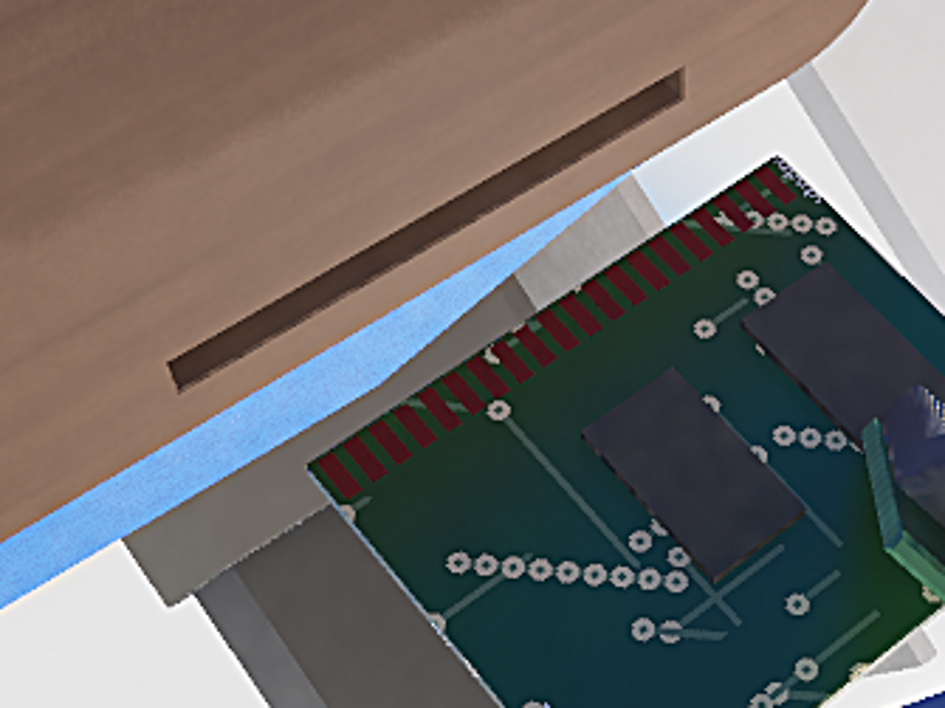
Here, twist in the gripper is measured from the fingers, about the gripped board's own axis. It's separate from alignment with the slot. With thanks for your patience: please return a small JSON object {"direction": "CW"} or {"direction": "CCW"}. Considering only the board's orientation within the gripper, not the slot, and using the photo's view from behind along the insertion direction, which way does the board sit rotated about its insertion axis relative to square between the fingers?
{"direction": "CW"}

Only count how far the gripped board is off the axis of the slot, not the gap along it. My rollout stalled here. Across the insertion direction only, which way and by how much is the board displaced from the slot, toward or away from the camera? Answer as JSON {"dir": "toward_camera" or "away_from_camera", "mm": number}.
{"dir": "away_from_camera", "mm": 1.5}

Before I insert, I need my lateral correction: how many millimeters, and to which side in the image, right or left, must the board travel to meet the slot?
2.0 mm, left

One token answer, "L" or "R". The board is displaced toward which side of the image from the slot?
R
